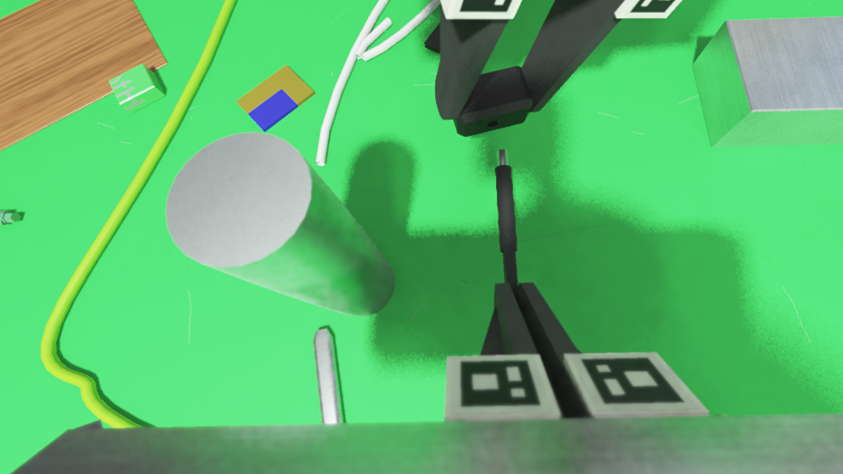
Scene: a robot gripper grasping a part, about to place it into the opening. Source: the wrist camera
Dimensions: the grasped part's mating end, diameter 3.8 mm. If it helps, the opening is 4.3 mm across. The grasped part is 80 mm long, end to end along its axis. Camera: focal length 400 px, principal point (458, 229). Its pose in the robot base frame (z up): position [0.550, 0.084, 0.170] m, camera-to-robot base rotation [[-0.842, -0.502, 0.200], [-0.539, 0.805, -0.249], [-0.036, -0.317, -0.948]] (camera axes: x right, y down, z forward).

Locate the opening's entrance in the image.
(492, 124)

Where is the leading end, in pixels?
(502, 151)

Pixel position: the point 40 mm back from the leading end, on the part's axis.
(508, 253)

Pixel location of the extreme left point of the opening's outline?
(487, 126)

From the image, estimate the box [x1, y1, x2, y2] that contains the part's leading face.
[496, 148, 507, 154]

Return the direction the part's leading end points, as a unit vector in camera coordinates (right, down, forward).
[-0.02, -0.93, 0.37]

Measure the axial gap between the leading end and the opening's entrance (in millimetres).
10 mm

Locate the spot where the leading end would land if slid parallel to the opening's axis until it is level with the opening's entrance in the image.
(494, 128)

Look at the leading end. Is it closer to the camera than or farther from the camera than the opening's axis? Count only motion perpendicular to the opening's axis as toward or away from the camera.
Farther

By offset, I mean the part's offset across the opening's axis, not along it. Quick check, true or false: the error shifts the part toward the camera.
False

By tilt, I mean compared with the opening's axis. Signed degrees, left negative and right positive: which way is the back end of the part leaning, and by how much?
-11.8°

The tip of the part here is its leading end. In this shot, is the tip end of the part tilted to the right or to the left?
It's tilted to the right.

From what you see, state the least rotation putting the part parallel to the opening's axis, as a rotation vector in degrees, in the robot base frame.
[-7, -6, 14]

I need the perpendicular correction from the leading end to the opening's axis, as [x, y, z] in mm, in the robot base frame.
[0.3, 0.9, 3.6]

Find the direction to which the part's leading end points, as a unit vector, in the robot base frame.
[0.56, -0.83, -0.05]

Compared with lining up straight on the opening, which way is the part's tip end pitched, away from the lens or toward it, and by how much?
Away from the lens, 11.7°
